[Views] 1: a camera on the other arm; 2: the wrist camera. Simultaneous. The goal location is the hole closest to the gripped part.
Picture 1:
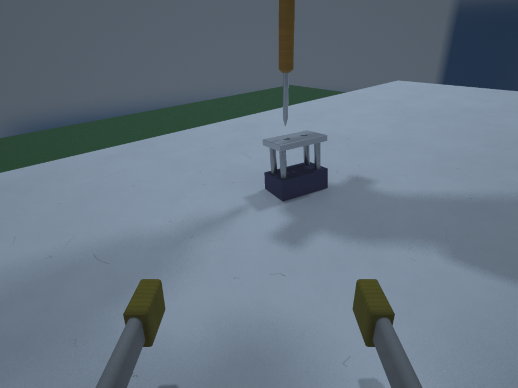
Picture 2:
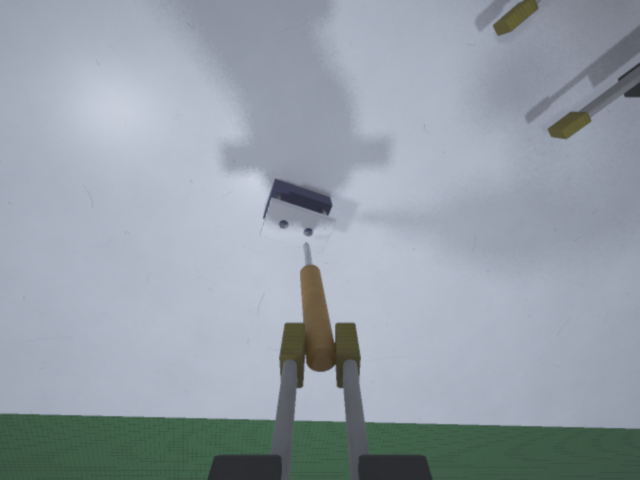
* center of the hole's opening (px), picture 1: (286, 138)
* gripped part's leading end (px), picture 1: (285, 125)
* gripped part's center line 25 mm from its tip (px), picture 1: (285, 92)
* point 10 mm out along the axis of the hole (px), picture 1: (286, 125)
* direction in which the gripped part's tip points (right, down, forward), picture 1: [0.02, 0.89, 0.45]
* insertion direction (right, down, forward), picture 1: [0.08, 0.92, 0.38]
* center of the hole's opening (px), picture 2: (308, 232)
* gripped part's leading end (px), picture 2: (305, 242)
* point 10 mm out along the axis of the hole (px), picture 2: (309, 239)
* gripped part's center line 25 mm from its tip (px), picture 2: (308, 259)
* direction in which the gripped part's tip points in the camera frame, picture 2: [-0.09, -0.38, 0.92]
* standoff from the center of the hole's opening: 9 mm
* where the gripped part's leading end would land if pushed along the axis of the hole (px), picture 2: (305, 235)
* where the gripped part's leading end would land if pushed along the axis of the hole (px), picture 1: (285, 137)
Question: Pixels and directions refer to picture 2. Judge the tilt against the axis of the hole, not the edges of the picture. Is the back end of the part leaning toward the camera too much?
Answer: Yes
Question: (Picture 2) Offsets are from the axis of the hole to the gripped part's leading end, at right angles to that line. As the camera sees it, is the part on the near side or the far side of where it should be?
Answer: the far side
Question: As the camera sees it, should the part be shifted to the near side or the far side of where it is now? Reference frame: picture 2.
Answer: the near side
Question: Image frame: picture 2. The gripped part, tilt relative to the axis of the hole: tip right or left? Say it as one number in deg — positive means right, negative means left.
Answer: -2
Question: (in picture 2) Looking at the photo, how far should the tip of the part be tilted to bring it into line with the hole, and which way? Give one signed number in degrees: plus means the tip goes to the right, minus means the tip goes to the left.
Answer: 2°
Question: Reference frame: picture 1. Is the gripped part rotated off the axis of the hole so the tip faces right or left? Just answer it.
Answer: left
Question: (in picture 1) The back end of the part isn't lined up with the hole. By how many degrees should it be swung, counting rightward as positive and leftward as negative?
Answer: -3°
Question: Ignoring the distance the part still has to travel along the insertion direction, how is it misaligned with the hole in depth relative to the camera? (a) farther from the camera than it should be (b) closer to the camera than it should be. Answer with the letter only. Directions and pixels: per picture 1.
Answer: a
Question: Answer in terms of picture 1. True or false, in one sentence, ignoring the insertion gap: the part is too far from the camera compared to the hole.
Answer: True, it is too far from the camera.
